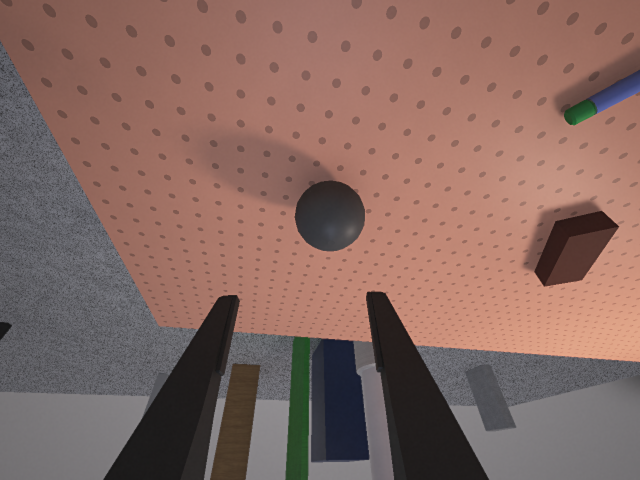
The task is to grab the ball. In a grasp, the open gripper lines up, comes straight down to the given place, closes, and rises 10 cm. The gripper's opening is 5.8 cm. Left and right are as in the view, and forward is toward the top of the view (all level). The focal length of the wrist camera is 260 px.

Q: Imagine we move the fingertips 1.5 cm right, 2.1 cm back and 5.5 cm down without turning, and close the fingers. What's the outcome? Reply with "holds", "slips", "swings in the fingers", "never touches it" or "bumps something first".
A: slips

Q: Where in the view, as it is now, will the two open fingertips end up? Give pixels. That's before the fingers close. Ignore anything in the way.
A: [284, 237] and [373, 235]
